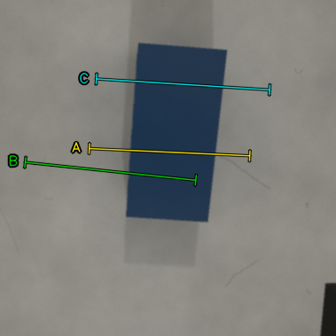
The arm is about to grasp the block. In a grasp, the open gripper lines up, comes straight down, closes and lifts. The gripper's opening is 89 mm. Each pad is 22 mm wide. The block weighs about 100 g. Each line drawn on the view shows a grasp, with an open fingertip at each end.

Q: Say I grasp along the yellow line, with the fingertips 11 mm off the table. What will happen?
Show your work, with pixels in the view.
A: Open fingertips: (89, 148) and (249, 155)
Way in: clear.
The fingers overlap it by 20 mm from their tips.
Width at the pads: 42 mm
Once gripped, the pads press on it head-on.
Weight: about 100 g
Center of mass: (171, 134), 10 mm horizontally from the middle of where it's gripped
The pads can hold that.
Answer: It's held firmly, and lifts cleanly.
